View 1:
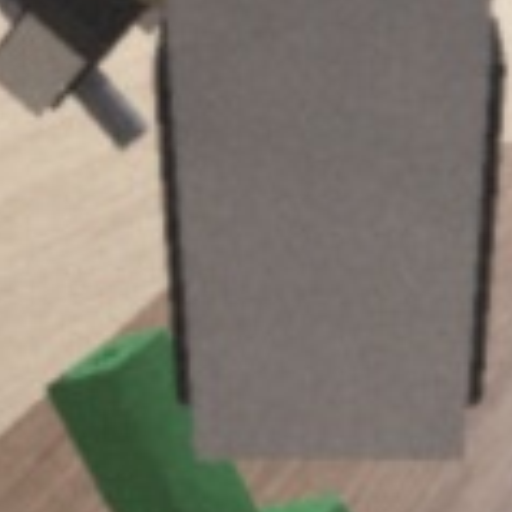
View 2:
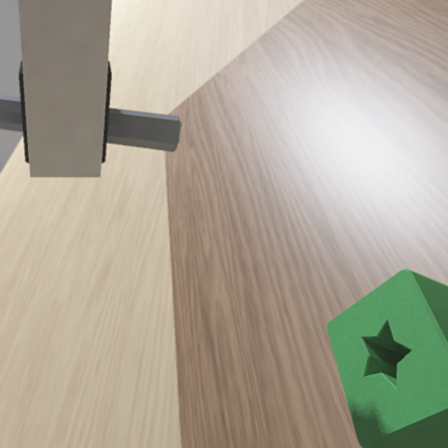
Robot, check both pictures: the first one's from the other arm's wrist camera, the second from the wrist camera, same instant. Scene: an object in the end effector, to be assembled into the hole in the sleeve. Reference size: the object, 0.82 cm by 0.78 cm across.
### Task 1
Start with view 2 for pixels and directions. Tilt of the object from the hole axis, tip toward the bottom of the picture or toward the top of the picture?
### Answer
Up
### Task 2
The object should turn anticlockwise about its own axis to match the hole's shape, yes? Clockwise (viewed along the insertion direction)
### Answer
No
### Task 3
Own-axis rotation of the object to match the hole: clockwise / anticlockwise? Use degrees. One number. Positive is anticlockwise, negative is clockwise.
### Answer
-2
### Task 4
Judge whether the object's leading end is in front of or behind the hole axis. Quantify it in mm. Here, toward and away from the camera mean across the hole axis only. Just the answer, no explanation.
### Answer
Behind, 29.7 mm
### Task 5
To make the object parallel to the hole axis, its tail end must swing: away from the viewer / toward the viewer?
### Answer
Toward
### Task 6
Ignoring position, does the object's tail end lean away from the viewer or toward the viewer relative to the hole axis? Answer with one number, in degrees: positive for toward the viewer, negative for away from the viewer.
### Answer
-9
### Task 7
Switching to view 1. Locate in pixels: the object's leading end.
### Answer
(136, 140)
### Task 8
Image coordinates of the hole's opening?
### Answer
(104, 356)
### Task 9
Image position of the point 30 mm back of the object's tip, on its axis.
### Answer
(40, 29)
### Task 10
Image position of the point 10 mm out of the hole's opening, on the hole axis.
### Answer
(80, 310)
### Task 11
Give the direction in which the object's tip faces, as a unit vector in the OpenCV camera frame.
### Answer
[0.65, 0.76, 0.03]
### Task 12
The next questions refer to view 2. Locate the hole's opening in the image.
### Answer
(382, 353)
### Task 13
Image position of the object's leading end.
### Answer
(179, 133)
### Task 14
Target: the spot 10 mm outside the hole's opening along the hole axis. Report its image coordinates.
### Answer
(319, 326)
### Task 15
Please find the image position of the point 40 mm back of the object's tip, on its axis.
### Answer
(3, 111)
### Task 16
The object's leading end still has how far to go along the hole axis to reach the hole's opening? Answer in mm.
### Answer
32.4 mm
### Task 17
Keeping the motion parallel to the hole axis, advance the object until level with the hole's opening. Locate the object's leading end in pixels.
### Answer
(316, 191)
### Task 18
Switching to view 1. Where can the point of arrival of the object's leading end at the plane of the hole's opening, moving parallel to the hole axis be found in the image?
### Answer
(205, 278)
